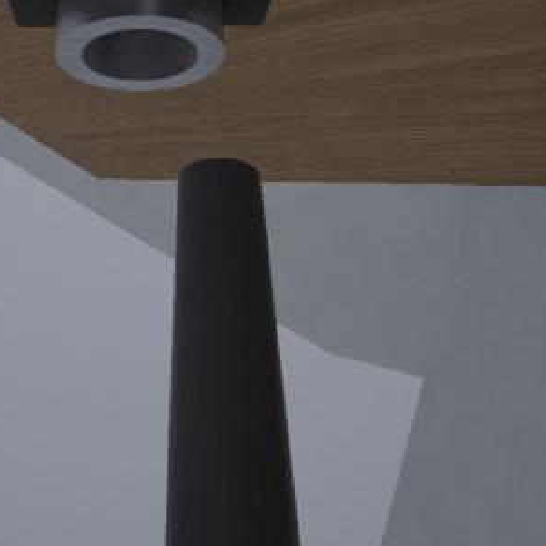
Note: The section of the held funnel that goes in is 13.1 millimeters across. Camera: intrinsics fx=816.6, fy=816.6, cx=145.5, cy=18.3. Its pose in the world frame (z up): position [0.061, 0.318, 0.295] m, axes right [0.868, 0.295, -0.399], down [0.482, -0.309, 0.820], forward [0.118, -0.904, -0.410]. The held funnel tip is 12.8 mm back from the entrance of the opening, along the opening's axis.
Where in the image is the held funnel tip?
[219, 179]

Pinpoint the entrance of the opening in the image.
[140, 56]

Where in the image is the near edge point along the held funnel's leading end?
[220, 158]

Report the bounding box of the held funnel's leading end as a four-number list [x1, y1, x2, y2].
[177, 158, 260, 198]

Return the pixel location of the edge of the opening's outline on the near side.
[136, 28]

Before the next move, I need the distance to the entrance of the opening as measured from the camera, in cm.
10.2 cm

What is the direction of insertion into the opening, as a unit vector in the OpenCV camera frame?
[-0.01, -0.88, 0.48]

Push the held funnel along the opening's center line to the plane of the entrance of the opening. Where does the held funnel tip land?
[214, 86]

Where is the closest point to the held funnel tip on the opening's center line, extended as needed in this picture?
[140, 155]

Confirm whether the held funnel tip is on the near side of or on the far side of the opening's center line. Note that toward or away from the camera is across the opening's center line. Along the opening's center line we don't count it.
far side

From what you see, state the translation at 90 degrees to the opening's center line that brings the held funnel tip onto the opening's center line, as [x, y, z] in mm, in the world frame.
[-11.7, 5.8, 3.7]

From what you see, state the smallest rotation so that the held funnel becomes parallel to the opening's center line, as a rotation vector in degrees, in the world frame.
[9, 5, -5]

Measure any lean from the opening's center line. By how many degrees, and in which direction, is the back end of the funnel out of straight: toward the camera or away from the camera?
11°, toward the camera

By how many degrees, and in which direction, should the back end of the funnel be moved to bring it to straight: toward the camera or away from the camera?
11°, away from the camera

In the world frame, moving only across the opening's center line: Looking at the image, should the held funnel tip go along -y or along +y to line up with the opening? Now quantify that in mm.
+y, 5.8 mm

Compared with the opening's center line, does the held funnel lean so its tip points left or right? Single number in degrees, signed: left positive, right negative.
-1

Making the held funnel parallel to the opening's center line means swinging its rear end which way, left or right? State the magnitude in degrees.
right, 1 degree

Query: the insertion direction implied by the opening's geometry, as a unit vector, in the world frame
[-0.37, -0.17, -0.91]
